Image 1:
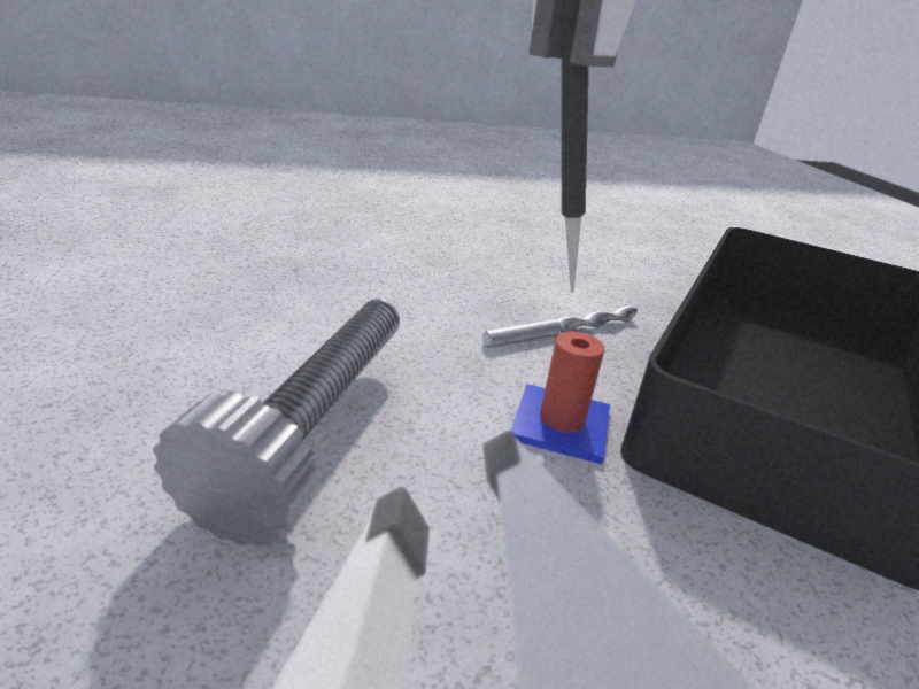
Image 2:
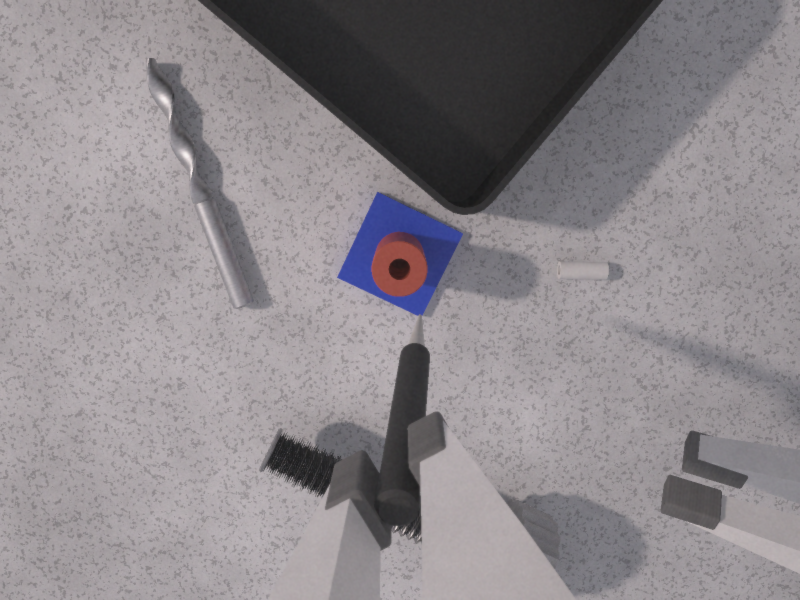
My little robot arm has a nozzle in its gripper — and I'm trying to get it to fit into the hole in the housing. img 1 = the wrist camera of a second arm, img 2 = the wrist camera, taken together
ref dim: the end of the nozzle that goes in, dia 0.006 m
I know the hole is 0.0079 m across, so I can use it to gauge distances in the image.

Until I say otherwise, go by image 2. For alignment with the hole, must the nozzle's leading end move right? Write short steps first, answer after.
Leading end at (420, 316), hole at (399, 269)
Gap along the axis ≈ 26.4 mm
Pushed straight in, it lands at (417, 300)
Its miss has a component of 18.4 px right
Scale that way ≈ 2.76 px/mm
Offset = 18.4 / 2.76 = 6.7 mm
Answer: no

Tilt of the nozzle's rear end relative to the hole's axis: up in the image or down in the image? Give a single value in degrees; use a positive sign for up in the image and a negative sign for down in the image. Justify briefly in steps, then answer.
Leading end at (420, 316)
50 mm back along its center line: (410, 390)
If it were straight, that would be at (426, 359)
The difference has a component of 32.3 px down in the image
At about 3.82 px/mm, that's 32.3 / 3.82 = 8.5 mm
Its rear end leans asin(8.5 / 50) = 10° that way, so its leading end points up in the image
Answer: -10

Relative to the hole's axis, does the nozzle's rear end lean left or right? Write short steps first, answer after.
Leading end at (420, 316)
50 mm back along its center line: (410, 390)
If it were straight, that would be at (426, 359)
The difference has a component of 15.0 px left
At about 3.98 px/mm, that's 15.0 / 3.98 = 3.8 mm
Its rear end leans asin(3.8 / 50) = 4° that way, so its leading end points right
Answer: left

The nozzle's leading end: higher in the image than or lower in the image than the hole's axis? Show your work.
Leading end at (420, 316), hole at (399, 269)
Gap along the axis ≈ 26.4 mm
Pushed straight in, it lands at (417, 300)
Its miss has a component of 31.0 px down in the image
Scale that way ≈ 2.72 px/mm
Offset = 31.0 / 2.72 = 11.4 mm
Answer: lower

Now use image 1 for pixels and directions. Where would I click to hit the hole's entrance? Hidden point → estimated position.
(580, 343)

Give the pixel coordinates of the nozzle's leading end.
(572, 292)

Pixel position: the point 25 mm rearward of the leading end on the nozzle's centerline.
(573, 227)

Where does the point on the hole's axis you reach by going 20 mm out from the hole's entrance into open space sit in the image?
(590, 299)

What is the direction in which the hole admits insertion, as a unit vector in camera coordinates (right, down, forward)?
[-0.10, 0.86, 0.50]

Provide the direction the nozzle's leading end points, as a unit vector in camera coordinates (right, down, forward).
[0.08, 0.88, 0.46]

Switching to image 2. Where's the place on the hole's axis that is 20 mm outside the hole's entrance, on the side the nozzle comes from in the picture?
(399, 278)

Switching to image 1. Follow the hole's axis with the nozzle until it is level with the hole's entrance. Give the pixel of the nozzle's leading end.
(558, 351)

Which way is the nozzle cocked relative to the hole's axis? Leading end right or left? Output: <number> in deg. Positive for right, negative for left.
11

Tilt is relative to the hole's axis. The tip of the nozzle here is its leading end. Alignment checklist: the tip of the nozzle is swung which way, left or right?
right
